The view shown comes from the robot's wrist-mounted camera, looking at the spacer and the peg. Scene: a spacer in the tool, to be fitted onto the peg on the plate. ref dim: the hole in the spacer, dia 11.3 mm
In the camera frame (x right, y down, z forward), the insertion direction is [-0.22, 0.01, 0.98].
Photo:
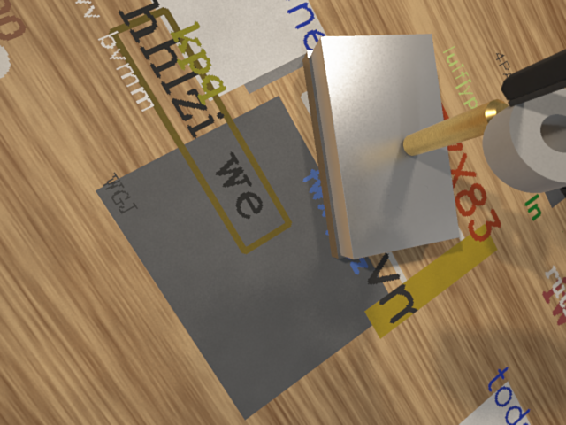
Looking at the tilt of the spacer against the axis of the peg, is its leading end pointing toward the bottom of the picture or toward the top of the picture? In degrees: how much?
down, 13°

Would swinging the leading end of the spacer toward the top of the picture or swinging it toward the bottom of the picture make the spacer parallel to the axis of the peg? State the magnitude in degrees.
up, 13°

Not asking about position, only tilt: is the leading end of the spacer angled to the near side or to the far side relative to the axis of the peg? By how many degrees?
far side, 8°

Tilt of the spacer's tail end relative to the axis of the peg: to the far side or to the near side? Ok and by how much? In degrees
near side, 8°

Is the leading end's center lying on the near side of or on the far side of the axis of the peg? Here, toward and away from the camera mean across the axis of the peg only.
near side

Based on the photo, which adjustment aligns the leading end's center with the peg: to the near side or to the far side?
far side

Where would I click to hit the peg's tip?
[503, 112]

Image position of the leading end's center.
[526, 149]

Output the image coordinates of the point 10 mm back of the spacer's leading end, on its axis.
[556, 135]

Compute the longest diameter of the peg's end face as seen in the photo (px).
20 px

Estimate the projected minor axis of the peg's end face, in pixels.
16 px

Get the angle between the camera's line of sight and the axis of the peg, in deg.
51°

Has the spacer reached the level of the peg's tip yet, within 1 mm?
no

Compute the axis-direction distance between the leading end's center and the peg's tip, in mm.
8 mm

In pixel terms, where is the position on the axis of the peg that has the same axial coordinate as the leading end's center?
[528, 104]

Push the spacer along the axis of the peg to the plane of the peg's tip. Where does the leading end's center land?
[502, 154]

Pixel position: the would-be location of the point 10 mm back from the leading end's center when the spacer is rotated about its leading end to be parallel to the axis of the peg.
[563, 141]
